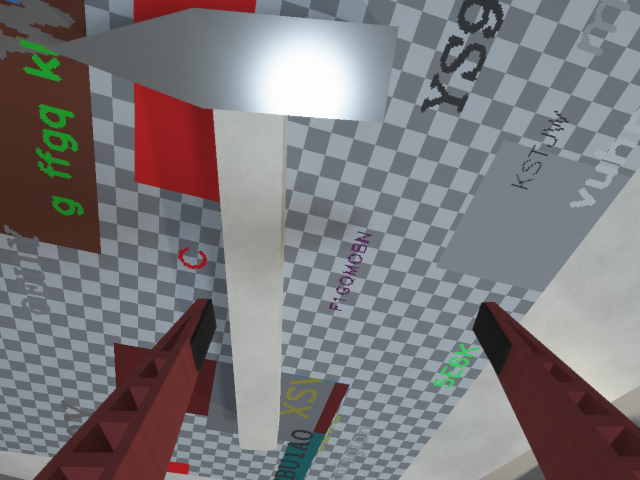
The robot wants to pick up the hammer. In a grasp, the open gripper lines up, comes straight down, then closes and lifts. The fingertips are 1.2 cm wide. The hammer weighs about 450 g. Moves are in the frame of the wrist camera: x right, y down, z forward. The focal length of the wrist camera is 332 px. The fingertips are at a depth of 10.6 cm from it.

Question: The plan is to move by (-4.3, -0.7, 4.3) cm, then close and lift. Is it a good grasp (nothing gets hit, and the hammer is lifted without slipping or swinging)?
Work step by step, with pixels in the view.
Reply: Open fingertips: (149, 276) and (336, 279)
Their height above the table: 1.3 cm
Way in: clear.
The fingers overlap it by 0.6 cm from their tips.
Width at the pads: 2.4 cm
Once gripped, the pads press on it about 5° from head-on.
Weight: about 450 g
Center of mass: (260, 108), 7.2 cm horizontally from the middle of where it's gripped
That's more twist than the pads can resist.
Answer: No.

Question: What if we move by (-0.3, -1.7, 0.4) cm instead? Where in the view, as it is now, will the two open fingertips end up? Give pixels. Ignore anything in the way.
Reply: (208, 259) and (461, 263)

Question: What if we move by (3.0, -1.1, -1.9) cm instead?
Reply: (306, 285) and (624, 289)

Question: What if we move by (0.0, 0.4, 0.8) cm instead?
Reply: (222, 318) and (465, 321)

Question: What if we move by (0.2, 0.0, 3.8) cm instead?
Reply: (247, 293) and (440, 295)
